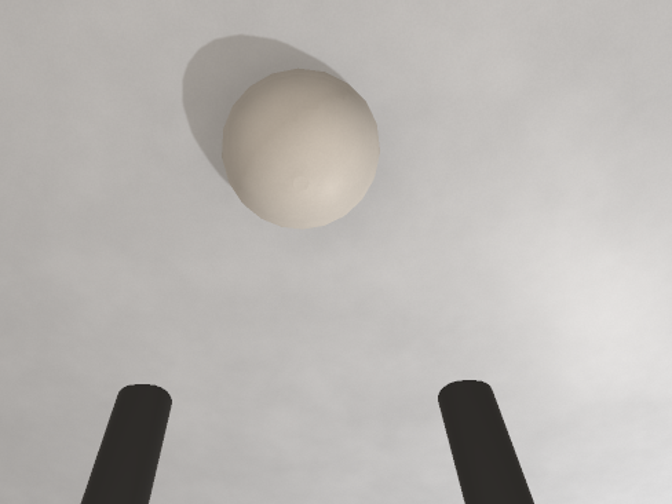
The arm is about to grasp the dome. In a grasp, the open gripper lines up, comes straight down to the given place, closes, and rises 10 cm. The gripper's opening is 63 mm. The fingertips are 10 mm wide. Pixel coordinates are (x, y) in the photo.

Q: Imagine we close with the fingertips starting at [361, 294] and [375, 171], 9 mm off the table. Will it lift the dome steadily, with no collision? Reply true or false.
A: false
